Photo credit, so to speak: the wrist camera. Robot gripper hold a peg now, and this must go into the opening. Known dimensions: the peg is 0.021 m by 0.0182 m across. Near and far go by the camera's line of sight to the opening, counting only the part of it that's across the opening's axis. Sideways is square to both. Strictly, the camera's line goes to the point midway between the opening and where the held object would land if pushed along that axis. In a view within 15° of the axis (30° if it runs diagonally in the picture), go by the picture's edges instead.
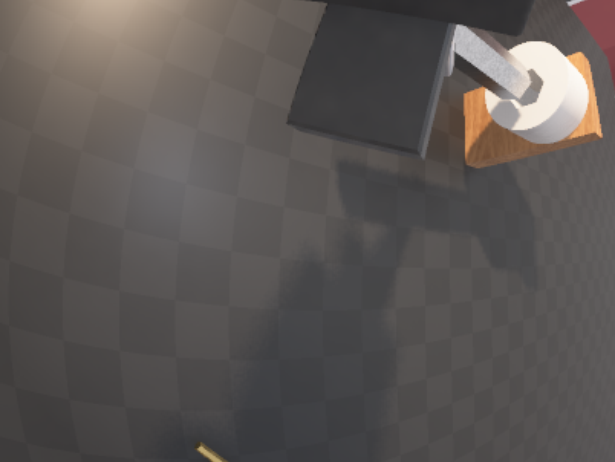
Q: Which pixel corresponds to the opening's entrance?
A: (524, 88)
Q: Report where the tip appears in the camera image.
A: (514, 83)
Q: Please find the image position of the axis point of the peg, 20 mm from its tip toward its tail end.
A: (493, 67)
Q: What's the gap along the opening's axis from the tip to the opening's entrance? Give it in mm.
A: 9.1 mm
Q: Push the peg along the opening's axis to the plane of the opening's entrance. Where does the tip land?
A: (523, 90)
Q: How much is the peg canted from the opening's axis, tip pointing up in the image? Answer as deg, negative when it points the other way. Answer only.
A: -1.5
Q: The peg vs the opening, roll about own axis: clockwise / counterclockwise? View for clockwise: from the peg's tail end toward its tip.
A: clockwise
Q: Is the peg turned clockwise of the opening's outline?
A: Yes.
